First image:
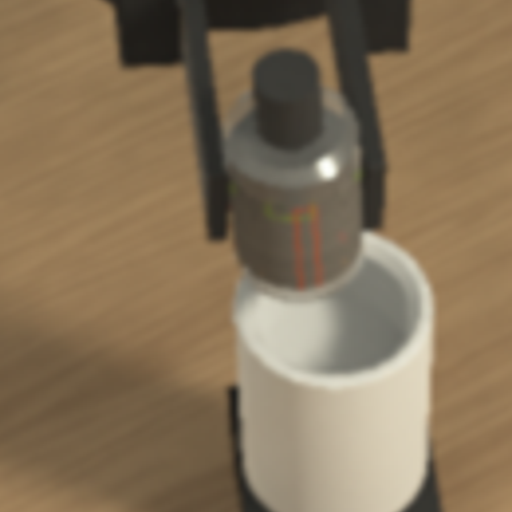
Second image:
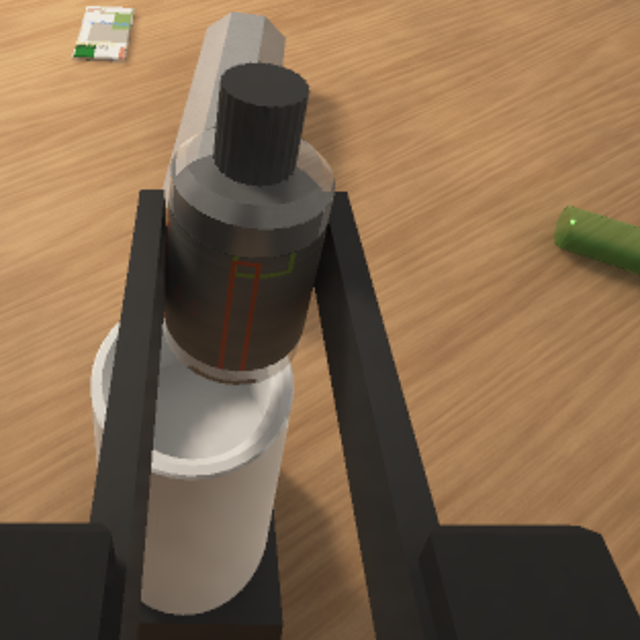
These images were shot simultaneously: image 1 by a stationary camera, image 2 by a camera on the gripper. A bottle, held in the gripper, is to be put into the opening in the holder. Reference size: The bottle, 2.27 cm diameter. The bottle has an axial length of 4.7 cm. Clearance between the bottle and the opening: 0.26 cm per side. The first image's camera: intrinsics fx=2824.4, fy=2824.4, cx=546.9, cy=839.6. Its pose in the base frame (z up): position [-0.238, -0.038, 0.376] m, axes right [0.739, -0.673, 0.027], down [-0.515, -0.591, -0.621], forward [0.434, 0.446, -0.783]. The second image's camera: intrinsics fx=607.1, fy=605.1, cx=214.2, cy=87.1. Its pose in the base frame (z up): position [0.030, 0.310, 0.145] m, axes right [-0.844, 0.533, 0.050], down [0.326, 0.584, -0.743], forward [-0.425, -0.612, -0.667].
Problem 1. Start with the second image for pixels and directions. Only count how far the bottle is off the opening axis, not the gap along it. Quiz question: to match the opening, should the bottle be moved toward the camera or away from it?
Away from it
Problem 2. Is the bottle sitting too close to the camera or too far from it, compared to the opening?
Too close
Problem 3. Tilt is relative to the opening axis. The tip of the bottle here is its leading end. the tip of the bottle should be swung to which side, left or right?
right
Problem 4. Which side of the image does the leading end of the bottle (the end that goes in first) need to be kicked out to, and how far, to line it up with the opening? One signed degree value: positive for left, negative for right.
-2°
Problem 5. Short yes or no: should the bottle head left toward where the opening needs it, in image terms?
Yes
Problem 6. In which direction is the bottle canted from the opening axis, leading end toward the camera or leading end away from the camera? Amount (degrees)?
0 degrees
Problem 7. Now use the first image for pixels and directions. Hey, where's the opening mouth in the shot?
[333, 304]
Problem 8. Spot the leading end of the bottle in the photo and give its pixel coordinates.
[299, 256]
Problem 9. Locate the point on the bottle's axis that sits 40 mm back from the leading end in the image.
[288, 102]
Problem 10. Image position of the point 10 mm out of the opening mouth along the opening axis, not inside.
[333, 269]
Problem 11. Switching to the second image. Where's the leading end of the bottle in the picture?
[231, 328]
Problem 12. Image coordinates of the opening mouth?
[193, 372]
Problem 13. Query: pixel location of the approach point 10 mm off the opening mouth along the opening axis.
[195, 334]
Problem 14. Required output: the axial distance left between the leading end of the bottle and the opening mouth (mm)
13 mm
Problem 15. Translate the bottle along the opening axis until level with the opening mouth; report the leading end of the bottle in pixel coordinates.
[226, 378]
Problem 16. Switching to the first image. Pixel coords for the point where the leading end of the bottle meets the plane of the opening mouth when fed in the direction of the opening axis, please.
[300, 302]
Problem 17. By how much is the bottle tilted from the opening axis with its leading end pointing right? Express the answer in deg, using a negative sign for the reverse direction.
2
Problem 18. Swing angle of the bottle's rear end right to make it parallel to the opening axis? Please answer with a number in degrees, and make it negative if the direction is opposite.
2
